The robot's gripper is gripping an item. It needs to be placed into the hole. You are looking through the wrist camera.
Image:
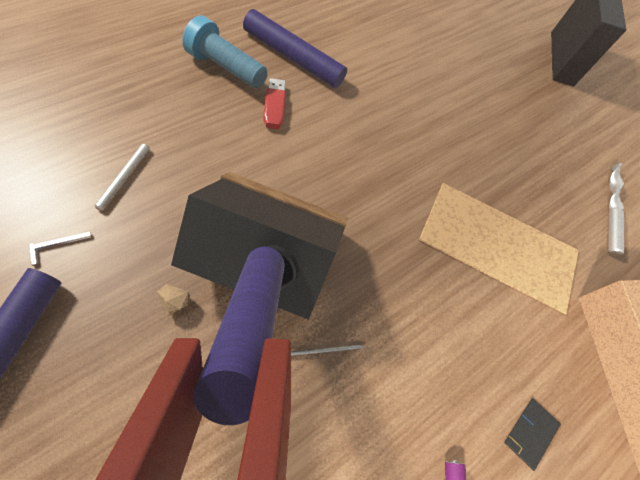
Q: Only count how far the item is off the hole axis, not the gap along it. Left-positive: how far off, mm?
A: 1.2 mm
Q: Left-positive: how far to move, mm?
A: -1.2 mm
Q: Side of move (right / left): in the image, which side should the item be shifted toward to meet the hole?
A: Right
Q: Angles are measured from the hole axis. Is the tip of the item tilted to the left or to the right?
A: The tip is tilted to the left.
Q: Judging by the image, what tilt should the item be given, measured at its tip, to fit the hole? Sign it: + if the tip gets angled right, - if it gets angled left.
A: 9°
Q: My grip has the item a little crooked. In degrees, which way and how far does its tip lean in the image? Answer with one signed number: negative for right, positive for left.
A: 9°
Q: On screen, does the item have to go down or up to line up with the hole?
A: Down
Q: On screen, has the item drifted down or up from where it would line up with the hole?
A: Up
